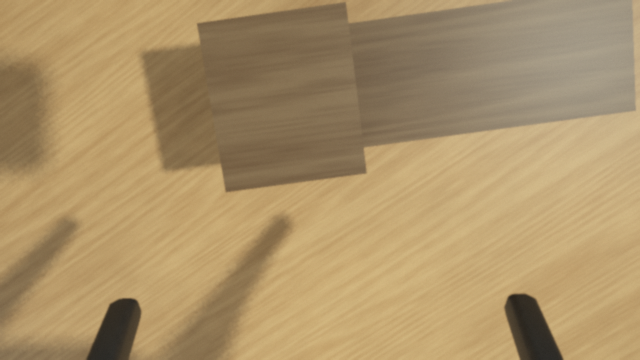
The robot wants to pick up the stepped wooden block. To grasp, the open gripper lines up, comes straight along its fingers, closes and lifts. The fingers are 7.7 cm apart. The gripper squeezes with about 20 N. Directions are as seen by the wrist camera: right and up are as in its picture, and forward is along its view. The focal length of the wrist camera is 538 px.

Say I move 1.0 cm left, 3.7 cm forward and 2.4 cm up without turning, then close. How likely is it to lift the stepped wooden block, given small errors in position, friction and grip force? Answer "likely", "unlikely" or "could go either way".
could go either way

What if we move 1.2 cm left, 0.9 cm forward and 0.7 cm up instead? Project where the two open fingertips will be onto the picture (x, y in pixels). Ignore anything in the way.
[99, 268] and [437, 264]

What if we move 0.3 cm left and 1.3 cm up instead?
[126, 243] and [492, 239]

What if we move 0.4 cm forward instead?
[146, 302] and [499, 297]

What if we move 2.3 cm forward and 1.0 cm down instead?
[170, 323] and [474, 319]

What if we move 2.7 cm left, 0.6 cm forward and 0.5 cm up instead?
[28, 276] and [376, 272]

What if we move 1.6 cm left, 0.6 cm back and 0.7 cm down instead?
[48, 346] and [433, 341]
